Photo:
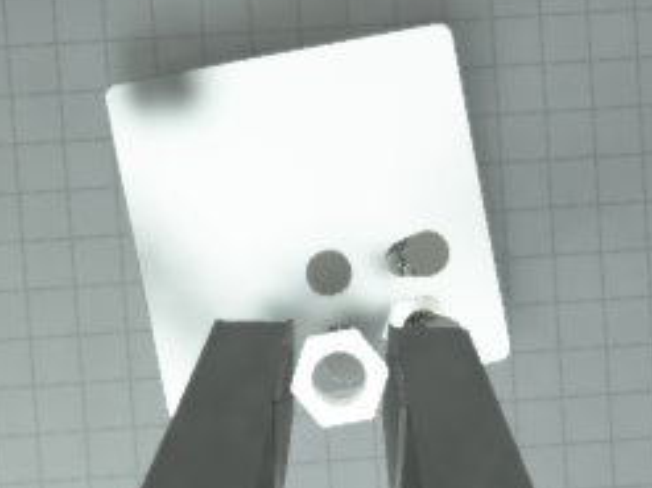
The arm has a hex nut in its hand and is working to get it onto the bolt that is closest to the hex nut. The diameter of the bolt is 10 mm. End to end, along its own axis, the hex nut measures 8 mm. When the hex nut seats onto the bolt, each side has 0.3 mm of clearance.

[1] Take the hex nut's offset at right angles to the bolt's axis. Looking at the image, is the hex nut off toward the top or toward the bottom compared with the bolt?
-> It's off toward the bottom of the image.

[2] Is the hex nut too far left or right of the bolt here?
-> left
